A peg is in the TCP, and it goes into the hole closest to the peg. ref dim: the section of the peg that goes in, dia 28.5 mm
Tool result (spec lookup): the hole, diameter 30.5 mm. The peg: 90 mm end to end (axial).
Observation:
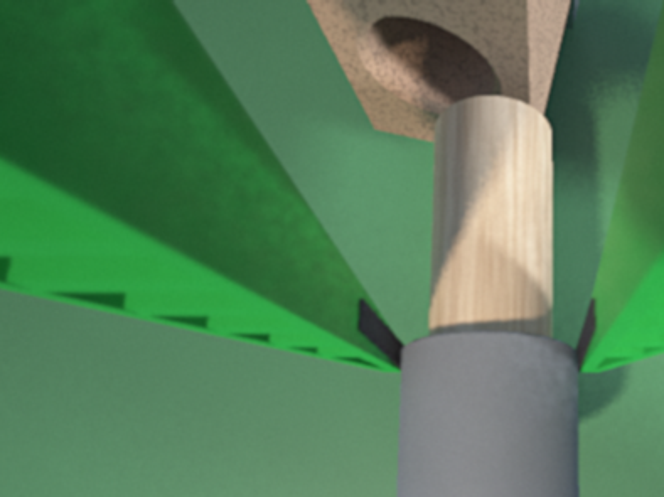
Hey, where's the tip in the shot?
[493, 136]
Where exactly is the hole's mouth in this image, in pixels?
[430, 72]
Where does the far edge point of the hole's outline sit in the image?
[426, 106]
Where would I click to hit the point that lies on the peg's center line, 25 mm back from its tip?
[492, 232]
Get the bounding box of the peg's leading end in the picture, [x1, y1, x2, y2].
[434, 96, 550, 169]
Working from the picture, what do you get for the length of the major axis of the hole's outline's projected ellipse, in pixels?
138
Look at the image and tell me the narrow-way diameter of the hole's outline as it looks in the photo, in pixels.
72
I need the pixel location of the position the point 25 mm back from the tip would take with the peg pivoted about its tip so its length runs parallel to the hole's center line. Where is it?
[469, 233]
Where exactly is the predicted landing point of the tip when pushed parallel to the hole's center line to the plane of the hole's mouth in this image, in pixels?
[501, 102]
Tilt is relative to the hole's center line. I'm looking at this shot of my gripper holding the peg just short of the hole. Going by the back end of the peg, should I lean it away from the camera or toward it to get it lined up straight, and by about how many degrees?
Away from the camera, 9°
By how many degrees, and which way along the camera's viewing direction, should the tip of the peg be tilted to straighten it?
9° toward the camera
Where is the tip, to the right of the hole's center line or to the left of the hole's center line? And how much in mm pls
17.8 mm right
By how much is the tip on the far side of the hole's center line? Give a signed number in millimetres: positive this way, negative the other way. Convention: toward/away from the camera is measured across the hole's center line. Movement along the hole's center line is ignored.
1.0
